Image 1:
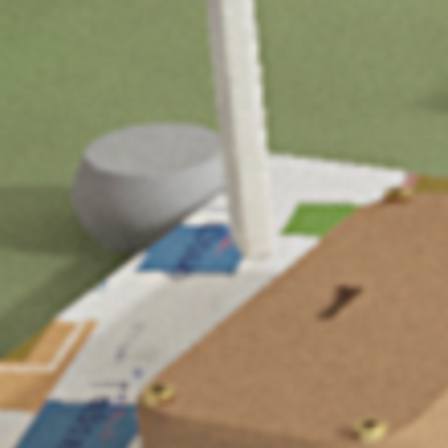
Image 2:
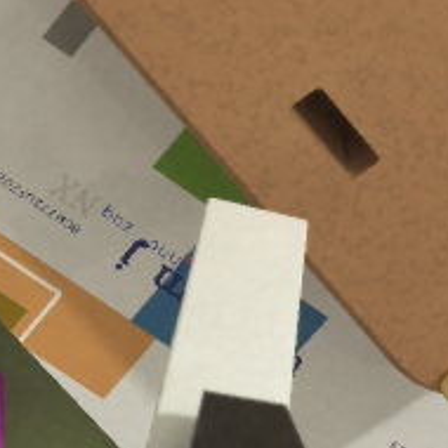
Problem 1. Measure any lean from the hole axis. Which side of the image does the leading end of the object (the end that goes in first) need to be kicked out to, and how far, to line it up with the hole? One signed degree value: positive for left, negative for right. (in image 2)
5°
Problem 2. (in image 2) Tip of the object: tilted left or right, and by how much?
Right by 5°
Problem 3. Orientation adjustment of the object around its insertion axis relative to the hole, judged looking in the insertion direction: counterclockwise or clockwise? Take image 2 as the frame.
clockwise
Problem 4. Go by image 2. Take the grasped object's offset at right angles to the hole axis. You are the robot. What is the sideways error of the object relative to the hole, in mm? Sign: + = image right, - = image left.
-10.1 mm
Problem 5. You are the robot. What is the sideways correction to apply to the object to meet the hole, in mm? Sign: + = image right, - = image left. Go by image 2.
+10.1 mm
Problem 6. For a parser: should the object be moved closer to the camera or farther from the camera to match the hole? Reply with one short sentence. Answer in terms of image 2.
It should be moved closer to the camera.
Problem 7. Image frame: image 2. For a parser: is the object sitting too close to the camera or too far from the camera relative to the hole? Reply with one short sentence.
It is too far from the camera.
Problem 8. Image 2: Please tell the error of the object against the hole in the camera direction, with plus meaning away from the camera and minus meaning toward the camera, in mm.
+7.3 mm
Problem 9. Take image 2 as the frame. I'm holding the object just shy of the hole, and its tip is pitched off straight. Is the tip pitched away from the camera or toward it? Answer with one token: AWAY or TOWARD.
AWAY
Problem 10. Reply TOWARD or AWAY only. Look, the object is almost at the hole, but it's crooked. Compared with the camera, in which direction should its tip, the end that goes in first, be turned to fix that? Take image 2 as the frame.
TOWARD
